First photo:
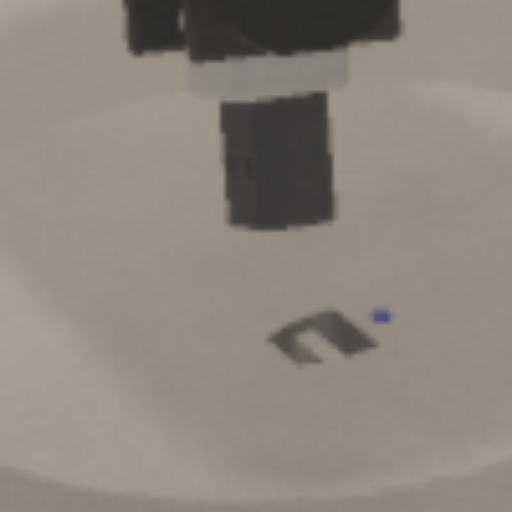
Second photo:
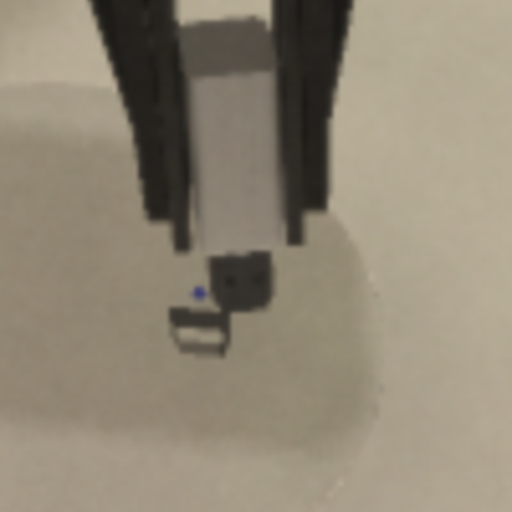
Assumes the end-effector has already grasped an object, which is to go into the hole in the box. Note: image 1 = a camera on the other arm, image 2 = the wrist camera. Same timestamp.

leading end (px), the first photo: (278, 223)
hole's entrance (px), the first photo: (319, 339)
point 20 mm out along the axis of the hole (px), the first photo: (306, 148)
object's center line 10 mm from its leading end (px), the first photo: (270, 114)
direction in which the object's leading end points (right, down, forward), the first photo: [0.05, 0.95, 0.30]
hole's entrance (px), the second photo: (200, 332)
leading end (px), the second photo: (242, 293)
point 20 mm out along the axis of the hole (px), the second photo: (234, 239)
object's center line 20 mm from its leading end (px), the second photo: (234, 170)
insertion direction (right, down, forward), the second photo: [-0.22, 0.64, 0.73]
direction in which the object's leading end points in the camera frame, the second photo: [0.07, 0.75, 0.65]
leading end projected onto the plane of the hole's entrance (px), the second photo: (216, 359)
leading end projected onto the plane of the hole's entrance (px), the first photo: (289, 362)
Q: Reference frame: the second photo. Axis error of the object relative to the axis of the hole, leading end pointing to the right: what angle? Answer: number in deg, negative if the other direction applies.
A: 18
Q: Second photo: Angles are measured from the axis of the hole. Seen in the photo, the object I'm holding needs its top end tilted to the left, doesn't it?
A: No
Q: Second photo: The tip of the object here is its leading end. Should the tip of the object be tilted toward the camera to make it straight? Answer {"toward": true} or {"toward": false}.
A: {"toward": false}
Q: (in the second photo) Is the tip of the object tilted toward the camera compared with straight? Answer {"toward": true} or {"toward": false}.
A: {"toward": true}
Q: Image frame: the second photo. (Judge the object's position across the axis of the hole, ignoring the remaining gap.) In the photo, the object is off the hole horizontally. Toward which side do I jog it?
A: The left side
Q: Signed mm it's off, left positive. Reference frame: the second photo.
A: -3 mm
